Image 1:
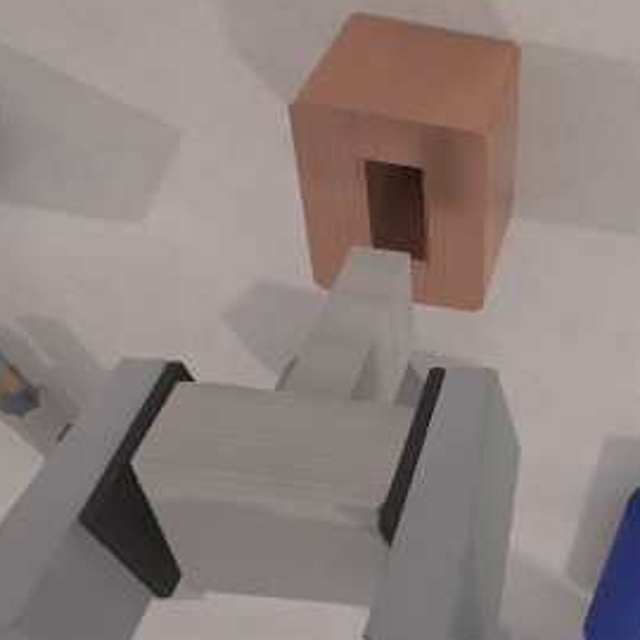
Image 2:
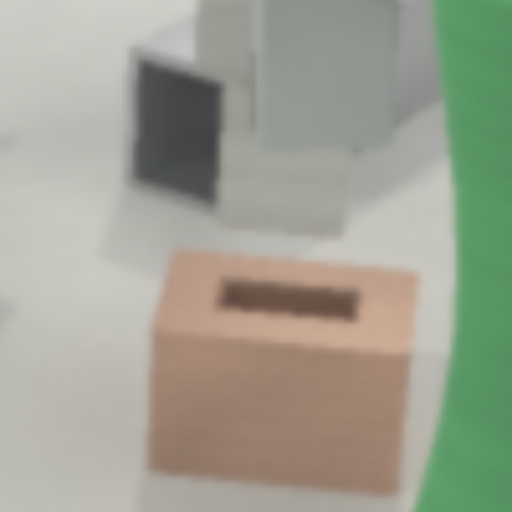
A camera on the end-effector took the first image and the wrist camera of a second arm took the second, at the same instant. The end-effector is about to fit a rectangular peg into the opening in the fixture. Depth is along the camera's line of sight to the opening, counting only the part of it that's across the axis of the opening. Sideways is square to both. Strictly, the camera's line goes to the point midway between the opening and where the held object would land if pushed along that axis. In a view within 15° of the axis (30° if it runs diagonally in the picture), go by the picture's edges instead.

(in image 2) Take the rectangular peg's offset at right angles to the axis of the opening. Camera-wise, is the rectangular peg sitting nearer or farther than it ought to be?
nearer
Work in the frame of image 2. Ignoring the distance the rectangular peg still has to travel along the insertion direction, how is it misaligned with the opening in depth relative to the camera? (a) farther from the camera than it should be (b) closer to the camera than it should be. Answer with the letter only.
b
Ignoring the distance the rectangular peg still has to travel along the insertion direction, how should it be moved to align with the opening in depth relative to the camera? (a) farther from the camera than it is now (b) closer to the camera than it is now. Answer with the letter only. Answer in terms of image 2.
a
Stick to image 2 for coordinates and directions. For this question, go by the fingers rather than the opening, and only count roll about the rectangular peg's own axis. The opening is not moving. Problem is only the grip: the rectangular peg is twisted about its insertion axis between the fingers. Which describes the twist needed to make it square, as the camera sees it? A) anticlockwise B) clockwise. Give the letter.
A
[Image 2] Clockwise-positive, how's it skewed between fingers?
+10.4°
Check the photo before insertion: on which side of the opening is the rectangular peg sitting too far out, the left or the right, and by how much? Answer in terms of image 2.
The left, 1 mm
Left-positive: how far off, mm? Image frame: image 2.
1 mm
